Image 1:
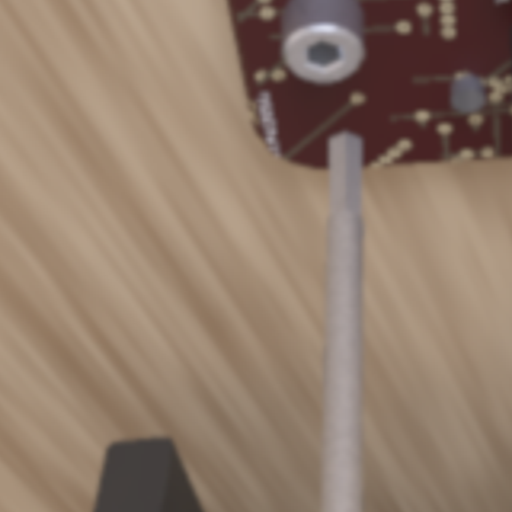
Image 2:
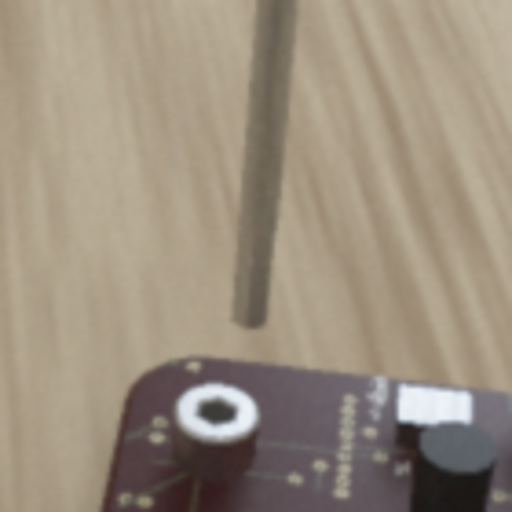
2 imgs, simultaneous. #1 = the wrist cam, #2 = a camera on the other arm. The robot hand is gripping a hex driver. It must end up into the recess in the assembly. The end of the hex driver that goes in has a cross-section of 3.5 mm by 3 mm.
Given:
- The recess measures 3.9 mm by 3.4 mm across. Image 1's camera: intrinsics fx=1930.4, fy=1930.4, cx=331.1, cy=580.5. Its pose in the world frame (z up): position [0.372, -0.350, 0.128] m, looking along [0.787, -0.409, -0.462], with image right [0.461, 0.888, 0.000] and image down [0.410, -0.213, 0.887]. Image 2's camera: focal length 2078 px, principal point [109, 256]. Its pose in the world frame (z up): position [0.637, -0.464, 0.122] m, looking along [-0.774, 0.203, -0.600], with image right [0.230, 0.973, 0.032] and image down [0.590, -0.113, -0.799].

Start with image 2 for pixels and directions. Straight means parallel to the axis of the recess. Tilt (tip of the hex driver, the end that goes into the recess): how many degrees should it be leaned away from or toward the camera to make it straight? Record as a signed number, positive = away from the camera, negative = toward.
4°
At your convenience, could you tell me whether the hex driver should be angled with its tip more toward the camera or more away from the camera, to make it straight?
Away
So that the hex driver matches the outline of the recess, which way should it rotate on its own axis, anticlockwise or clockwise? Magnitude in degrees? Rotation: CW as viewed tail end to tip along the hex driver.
Hard to tell from this view: somewhere between 0° and 30° anticlockwise. I'd look again from closer, or from another side.
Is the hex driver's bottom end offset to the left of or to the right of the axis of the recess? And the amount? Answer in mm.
right, 2.2 mm
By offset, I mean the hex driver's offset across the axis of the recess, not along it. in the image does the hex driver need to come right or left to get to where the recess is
left
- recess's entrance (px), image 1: [323, 56]
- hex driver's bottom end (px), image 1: [346, 143]
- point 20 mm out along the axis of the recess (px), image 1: [322, 219]
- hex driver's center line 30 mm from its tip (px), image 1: [343, 396]
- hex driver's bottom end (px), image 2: [249, 320]
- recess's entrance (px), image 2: [217, 410]
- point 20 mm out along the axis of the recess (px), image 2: [231, 236]
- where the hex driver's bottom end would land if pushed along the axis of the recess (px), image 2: [240, 414]
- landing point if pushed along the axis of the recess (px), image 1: [345, 55]
